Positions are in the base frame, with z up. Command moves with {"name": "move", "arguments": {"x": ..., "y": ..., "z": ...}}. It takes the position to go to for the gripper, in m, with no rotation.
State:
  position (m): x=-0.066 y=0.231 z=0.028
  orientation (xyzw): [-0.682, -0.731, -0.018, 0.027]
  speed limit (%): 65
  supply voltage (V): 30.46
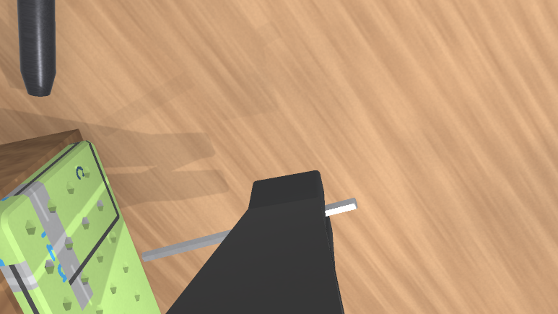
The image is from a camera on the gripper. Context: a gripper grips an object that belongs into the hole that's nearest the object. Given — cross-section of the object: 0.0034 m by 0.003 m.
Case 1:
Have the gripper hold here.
{"name": "move", "arguments": {"x": -0.066, "y": 0.231, "z": 0.028}}
